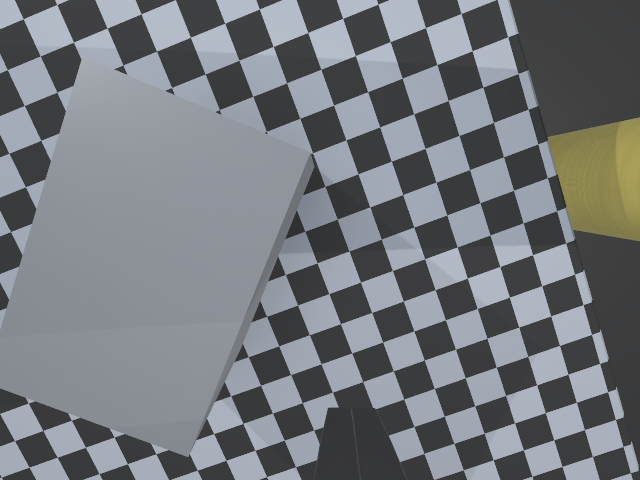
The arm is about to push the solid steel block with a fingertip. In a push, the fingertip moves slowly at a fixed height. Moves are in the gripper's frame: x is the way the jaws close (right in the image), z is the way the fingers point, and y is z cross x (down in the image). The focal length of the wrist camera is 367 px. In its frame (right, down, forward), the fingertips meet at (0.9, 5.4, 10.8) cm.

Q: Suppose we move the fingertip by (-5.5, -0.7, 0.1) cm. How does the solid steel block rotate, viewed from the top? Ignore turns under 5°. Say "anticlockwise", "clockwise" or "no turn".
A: clockwise
